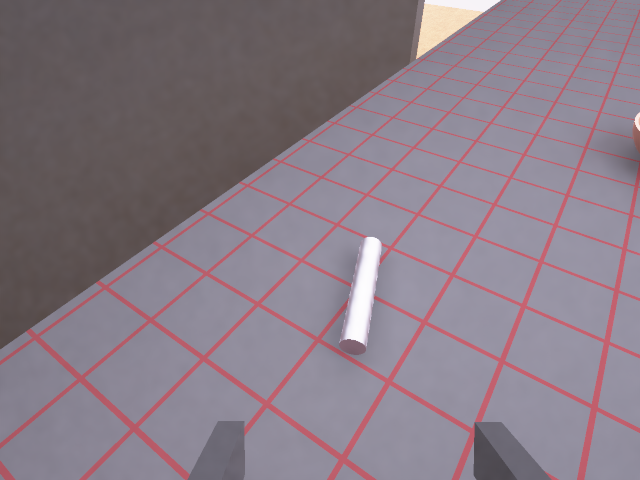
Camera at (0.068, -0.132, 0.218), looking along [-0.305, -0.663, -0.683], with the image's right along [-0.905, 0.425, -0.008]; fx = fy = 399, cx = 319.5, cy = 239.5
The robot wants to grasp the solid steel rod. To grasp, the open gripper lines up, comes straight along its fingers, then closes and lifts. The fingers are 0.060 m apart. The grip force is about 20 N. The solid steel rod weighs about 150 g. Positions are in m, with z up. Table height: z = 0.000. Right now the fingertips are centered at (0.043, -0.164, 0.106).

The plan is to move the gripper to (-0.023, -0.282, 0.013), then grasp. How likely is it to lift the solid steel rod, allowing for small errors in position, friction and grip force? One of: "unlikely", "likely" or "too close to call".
too close to call
